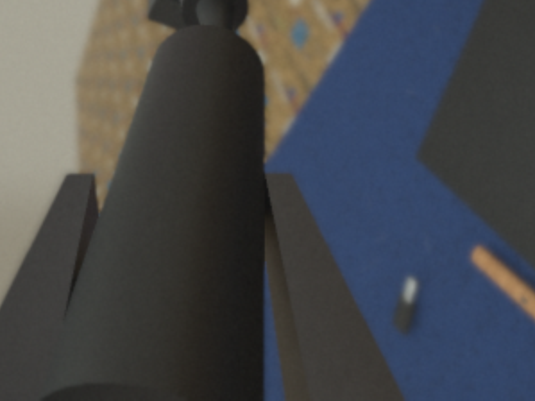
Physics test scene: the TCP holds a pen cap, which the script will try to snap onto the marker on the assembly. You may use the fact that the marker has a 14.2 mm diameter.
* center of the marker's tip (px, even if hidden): x=219, y=44
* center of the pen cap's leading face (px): x=207, y=72
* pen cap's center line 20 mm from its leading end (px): x=191, y=170
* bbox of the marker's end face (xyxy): [206, 33, 232, 54]
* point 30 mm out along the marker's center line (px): x=237, y=196
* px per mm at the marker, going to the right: 6.0

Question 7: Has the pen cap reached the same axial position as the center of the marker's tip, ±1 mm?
no
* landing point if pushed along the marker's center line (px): x=205, y=47

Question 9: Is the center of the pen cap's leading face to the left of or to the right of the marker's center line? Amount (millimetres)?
2 mm left

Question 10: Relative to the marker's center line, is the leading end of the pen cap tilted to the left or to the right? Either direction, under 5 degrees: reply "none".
right

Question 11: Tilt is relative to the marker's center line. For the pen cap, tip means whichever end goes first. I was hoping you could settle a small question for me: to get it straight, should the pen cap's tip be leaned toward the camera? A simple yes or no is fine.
Yes

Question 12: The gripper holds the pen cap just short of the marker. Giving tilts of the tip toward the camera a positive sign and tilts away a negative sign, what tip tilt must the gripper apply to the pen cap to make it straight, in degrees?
+3°
